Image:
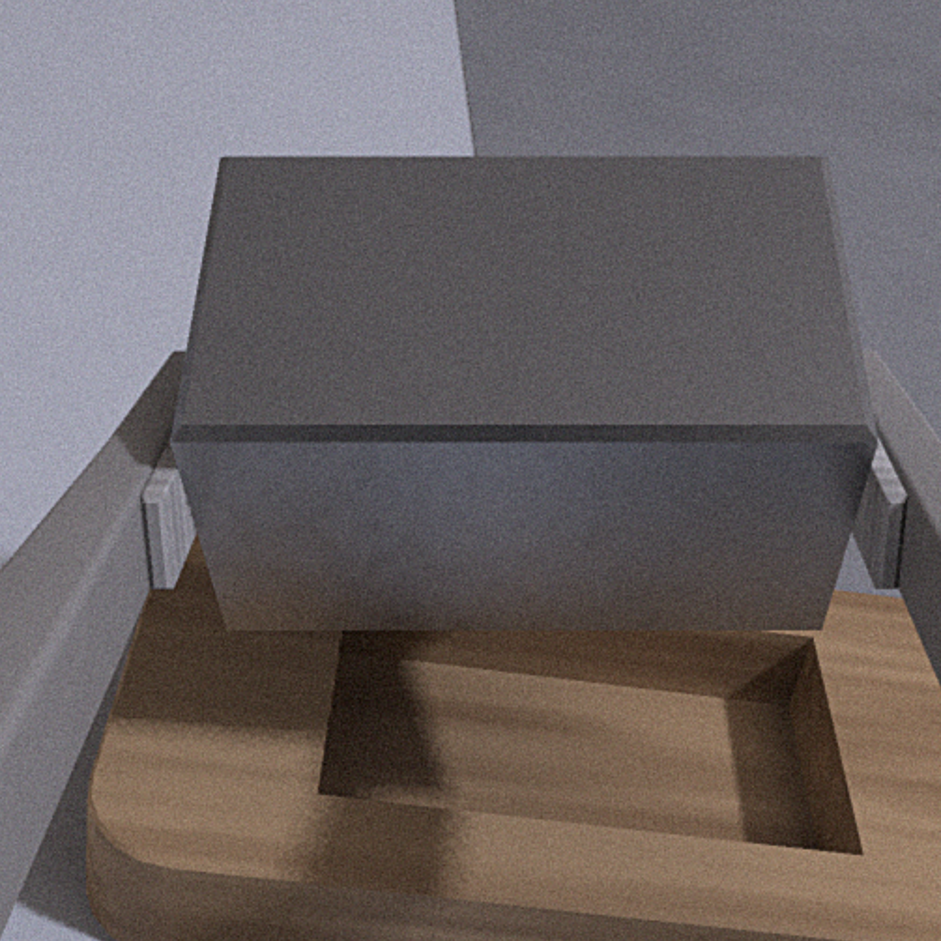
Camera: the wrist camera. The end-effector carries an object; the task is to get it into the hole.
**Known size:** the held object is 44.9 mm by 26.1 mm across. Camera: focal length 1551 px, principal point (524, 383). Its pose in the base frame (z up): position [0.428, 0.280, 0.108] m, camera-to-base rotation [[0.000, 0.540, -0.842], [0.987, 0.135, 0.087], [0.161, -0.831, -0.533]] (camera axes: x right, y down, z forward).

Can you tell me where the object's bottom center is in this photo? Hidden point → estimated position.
(524, 493)

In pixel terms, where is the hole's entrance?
(589, 708)

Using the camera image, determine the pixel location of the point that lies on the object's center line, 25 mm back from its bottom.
(524, 286)

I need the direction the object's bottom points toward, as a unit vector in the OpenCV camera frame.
[0.00, 0.62, 0.78]

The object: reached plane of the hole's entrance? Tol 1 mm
No

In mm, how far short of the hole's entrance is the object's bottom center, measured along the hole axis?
23 mm

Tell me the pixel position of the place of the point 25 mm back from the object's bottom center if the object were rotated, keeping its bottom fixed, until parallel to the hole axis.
(579, 220)

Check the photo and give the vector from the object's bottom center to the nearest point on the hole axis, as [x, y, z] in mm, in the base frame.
[0.1, 9.6, 0.0]

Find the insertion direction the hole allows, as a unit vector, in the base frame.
[0.00, 0.00, -1.00]

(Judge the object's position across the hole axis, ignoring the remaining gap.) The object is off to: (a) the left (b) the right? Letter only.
a

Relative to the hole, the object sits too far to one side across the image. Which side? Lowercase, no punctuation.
left

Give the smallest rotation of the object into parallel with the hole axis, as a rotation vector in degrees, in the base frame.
[-9, -19, 0]

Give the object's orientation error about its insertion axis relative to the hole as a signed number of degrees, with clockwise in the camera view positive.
-1.5°

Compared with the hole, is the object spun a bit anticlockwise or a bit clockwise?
anticlockwise

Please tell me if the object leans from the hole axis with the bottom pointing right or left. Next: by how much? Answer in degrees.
Right, 5.6°

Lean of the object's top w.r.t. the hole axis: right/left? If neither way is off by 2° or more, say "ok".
Left

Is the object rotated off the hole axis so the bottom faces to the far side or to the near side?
Far side

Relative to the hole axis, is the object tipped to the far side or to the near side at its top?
Near side

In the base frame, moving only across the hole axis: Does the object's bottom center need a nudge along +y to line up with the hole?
Yes
